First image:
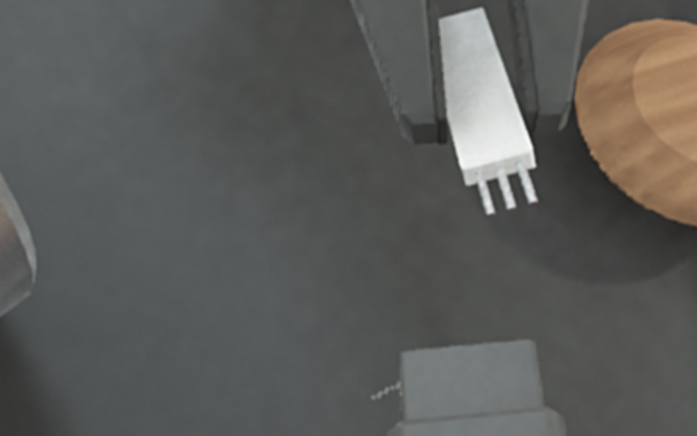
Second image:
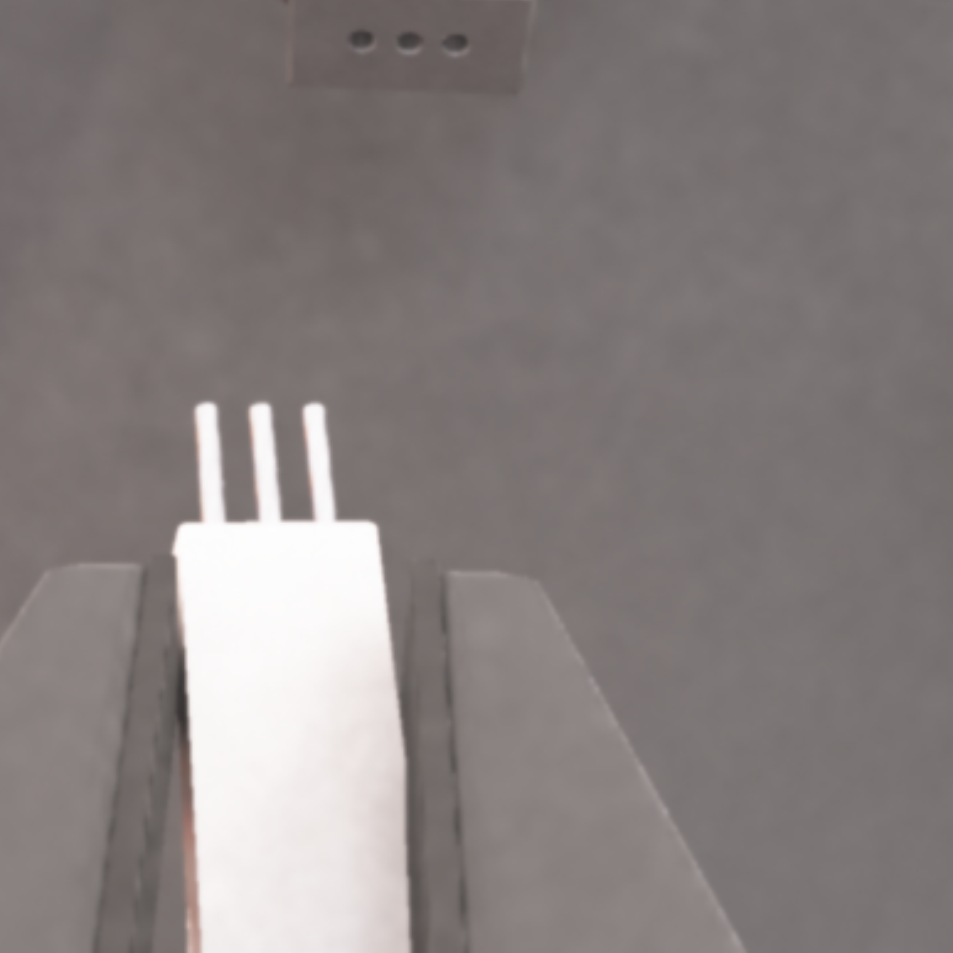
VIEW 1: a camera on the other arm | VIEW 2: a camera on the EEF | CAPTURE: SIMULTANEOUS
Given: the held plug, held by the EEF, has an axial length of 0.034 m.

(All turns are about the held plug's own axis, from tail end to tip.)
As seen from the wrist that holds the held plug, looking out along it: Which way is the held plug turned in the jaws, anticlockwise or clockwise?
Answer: Clockwise
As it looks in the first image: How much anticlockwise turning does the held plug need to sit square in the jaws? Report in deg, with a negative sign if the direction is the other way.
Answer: -9
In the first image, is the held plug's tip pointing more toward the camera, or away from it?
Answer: Toward
